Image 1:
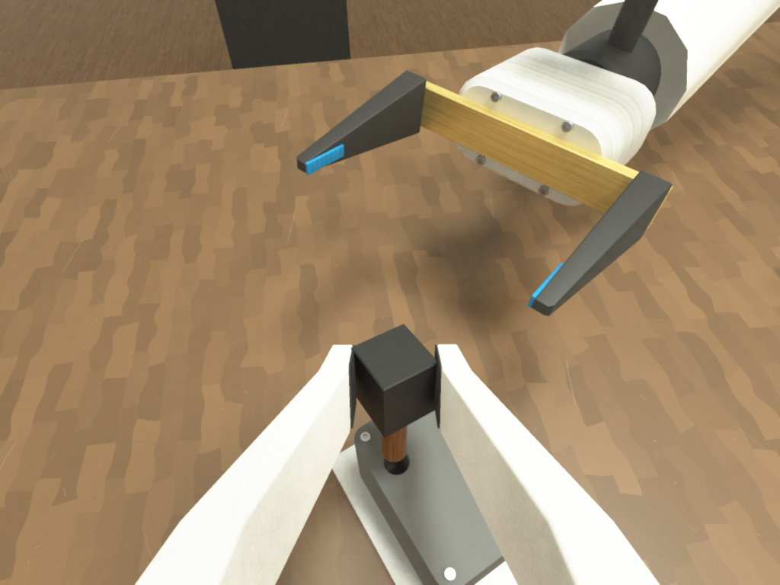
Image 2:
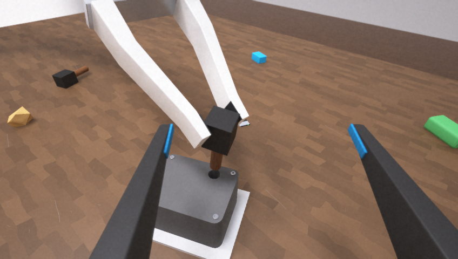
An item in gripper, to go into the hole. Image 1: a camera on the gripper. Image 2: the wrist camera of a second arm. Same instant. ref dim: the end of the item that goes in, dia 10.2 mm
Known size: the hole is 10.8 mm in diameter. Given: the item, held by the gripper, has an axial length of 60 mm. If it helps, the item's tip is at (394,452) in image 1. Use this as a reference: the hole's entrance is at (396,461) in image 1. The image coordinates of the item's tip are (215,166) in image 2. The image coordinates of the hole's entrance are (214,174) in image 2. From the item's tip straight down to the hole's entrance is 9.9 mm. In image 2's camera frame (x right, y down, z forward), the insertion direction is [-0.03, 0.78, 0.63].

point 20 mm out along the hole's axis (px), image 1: (396,443)
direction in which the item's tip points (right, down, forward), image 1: [0.00, 0.75, 0.66]
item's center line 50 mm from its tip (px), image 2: (220,127)
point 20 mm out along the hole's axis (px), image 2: (214,158)
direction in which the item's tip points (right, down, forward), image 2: [-0.12, 0.68, 0.72]
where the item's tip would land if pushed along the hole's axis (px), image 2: (215,173)
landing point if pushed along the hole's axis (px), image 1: (394,460)
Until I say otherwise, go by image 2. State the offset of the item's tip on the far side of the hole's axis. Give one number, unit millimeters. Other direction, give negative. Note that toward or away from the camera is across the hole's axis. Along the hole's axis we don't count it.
0.3
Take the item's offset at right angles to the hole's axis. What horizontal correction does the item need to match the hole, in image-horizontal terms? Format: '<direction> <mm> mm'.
left 1.0 mm
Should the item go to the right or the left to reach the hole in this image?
The left
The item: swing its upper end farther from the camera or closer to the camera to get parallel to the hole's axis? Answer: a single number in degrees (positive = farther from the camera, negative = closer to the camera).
8
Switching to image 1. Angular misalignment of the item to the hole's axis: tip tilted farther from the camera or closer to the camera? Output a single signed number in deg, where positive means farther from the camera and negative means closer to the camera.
-9
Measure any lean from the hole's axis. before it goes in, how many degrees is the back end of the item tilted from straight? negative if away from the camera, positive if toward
-9°
